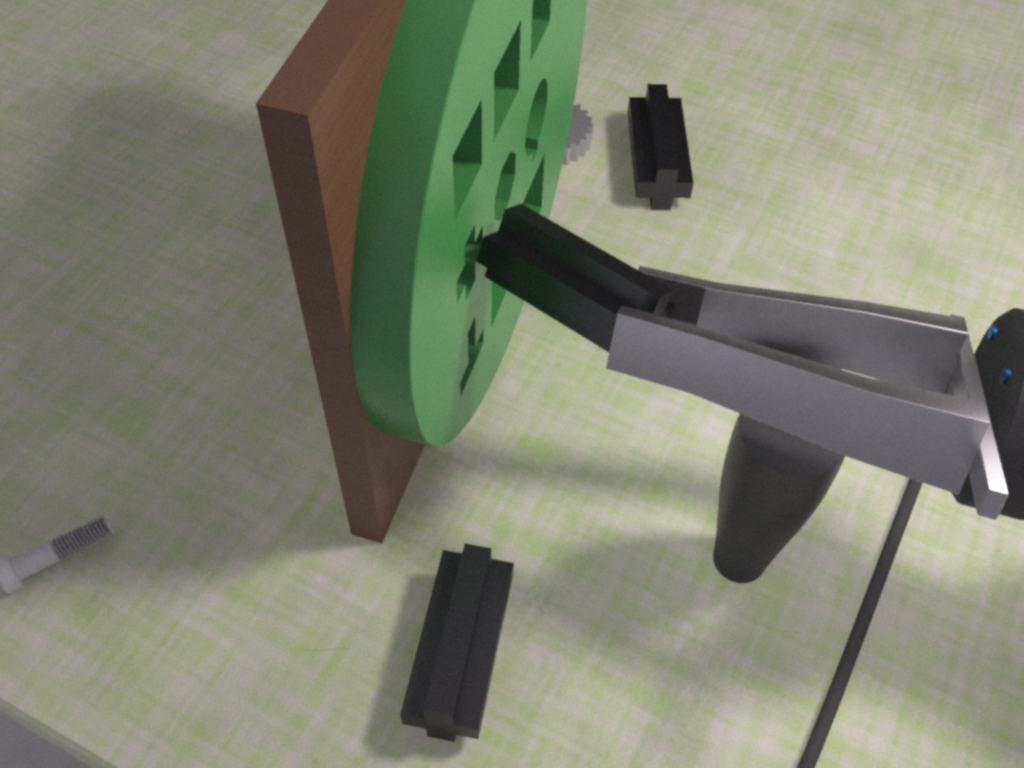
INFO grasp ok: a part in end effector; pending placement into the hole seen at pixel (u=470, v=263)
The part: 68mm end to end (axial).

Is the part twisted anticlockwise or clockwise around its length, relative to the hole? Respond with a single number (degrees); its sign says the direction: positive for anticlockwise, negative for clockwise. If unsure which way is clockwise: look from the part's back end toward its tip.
-25.0
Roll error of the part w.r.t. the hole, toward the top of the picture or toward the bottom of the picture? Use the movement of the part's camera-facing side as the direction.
Up
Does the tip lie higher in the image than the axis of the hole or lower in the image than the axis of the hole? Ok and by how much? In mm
11 mm higher
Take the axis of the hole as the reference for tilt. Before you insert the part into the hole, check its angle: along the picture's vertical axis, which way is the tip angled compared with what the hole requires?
Up
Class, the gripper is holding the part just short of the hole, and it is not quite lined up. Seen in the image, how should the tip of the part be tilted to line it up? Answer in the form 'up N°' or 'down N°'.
down 15.3°
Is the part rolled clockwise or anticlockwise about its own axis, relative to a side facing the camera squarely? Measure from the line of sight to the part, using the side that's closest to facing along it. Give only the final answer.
Anticlockwise
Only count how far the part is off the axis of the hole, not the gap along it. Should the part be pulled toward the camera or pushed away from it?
pulled
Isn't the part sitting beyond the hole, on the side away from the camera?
Yes
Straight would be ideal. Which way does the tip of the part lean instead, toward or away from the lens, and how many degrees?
Away from the lens, 14.2°
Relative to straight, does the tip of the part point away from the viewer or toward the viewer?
away
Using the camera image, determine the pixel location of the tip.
[502, 240]
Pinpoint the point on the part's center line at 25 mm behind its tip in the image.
[555, 271]
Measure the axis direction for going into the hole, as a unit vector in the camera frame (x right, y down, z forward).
[-0.95, -0.25, 0.16]
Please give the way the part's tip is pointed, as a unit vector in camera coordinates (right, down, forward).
[-0.79, -0.51, 0.35]
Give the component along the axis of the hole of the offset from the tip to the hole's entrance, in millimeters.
6
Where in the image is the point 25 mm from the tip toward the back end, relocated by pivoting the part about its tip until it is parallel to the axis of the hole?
[565, 255]
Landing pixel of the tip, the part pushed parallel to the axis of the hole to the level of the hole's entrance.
[488, 236]
